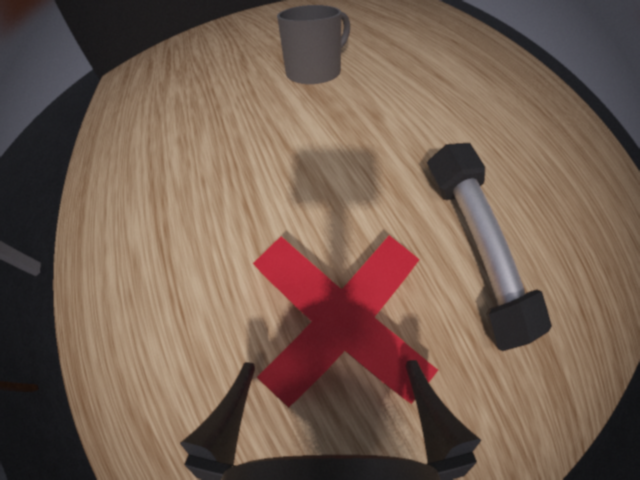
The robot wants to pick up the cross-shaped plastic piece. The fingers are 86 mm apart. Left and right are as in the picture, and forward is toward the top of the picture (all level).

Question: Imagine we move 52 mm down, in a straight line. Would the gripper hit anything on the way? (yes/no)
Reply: yes
